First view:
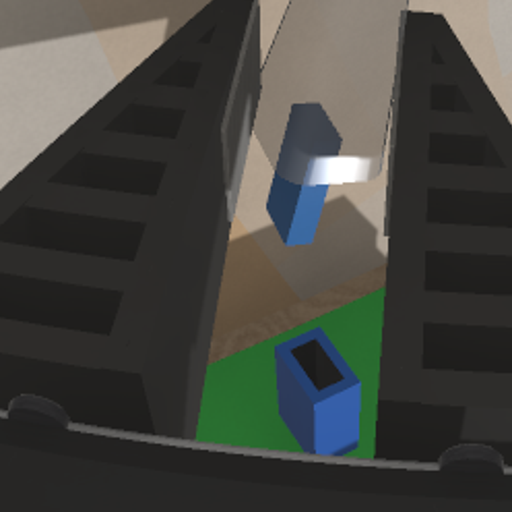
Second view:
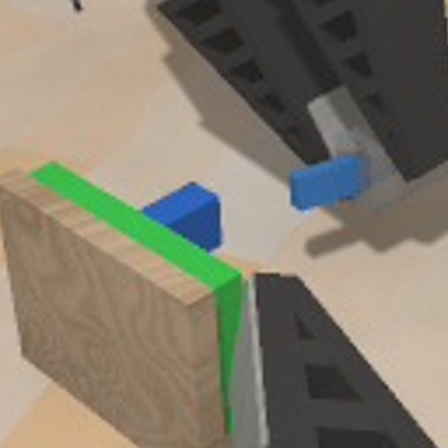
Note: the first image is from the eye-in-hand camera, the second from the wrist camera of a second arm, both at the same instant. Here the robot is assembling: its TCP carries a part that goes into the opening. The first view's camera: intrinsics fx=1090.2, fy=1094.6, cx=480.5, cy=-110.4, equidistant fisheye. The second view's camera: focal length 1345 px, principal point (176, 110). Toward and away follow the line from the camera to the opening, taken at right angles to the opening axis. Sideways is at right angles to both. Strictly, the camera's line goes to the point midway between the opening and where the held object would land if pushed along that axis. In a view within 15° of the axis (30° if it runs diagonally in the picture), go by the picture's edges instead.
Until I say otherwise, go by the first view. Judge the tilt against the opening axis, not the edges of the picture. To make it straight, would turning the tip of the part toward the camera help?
No
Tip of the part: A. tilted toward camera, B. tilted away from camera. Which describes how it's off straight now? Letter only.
A
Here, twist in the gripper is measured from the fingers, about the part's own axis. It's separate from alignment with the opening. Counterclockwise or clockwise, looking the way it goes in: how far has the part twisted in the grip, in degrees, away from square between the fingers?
counterclockwise, 28 degrees
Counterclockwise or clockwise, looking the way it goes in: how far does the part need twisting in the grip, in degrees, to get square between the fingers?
clockwise, 28 degrees
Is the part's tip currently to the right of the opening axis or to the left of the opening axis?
left
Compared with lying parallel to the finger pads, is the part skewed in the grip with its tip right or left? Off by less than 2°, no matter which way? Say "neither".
left
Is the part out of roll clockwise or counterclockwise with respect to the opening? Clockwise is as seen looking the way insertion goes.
clockwise
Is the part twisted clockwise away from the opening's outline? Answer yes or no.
Yes
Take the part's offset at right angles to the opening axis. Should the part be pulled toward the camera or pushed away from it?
pulled
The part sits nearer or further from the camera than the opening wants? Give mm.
Further, 6.4 mm.
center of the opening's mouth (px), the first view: (317, 364)
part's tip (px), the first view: (288, 226)
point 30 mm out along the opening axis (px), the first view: (315, 240)
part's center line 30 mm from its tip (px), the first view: (338, 47)
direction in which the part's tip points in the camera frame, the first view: [-0.30, 0.89, 0.35]
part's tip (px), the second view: (293, 192)
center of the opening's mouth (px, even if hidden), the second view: (207, 213)
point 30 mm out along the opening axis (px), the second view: (308, 155)
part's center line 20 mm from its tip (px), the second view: (370, 167)
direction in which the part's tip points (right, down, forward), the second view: [-0.90, 0.26, -0.36]
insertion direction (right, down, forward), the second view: [-0.75, 0.38, -0.55]
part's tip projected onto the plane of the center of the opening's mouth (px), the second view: (209, 242)
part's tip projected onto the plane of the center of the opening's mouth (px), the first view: (291, 330)
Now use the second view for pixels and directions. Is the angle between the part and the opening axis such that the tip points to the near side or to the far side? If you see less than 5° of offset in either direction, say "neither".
far side
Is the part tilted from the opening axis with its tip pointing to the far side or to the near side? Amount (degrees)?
far side, 10°
